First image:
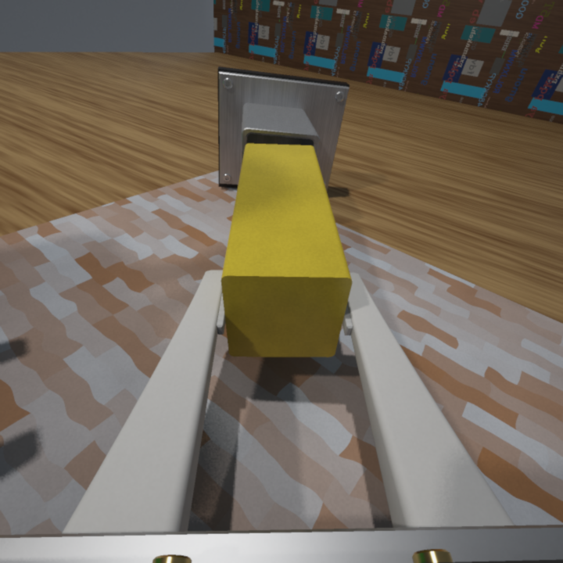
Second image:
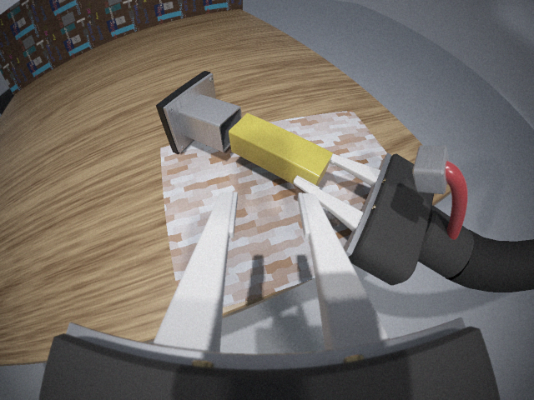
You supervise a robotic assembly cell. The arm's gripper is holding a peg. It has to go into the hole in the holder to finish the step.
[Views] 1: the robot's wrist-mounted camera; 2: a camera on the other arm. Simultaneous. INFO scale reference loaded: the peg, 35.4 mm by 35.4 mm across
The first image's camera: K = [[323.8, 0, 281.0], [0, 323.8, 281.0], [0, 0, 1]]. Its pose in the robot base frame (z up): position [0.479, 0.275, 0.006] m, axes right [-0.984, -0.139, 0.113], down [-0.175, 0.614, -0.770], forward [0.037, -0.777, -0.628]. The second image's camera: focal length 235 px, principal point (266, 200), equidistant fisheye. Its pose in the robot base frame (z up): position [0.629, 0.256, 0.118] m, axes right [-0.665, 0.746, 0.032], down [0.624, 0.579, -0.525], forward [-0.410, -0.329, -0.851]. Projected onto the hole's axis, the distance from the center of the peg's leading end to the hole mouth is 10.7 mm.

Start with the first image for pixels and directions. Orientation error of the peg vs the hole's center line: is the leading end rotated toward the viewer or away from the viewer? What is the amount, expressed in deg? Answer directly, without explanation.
Toward, 1°
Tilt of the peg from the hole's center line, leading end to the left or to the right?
Right
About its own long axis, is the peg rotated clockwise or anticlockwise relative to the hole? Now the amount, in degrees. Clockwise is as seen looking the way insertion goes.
Anticlockwise, 4°
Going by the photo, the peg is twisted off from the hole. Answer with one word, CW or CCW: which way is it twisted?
CCW
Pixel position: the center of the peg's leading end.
(278, 178)
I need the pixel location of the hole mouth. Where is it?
(277, 170)
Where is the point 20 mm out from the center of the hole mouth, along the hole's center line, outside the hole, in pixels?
(280, 185)
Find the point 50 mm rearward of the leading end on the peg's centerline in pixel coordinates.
(280, 227)
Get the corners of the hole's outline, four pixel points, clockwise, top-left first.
(247, 133), (315, 140), (304, 202), (244, 198)
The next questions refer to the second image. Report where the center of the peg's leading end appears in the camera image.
(239, 132)
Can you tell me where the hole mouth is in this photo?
(232, 129)
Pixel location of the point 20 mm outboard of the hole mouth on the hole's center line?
(246, 135)
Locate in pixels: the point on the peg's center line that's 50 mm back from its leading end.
(277, 151)
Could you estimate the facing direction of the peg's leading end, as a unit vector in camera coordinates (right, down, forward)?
[-0.84, -0.48, 0.23]
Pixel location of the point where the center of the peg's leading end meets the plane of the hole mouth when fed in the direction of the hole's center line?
(231, 129)
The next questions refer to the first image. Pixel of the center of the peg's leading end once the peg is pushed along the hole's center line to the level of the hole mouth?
(277, 170)
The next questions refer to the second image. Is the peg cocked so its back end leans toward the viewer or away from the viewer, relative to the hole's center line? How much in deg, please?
Toward, 1°
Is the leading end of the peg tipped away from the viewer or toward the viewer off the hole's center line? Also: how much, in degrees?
Away, 1°
